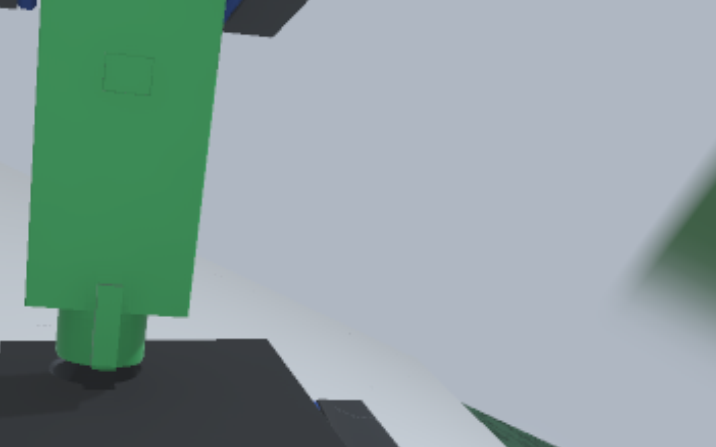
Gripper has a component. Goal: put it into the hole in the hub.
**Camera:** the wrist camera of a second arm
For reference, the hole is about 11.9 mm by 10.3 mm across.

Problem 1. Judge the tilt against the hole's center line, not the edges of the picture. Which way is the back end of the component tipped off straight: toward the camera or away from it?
The back end is tipped away from the camera.
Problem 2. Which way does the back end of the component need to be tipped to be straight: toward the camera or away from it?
The back end needs to be tipped toward the camera.
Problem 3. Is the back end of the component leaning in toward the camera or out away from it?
away
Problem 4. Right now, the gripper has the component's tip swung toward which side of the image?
Left
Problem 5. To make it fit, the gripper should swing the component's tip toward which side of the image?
Right
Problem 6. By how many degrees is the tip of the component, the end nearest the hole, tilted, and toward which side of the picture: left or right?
4° to the left
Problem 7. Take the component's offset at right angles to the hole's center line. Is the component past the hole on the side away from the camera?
No
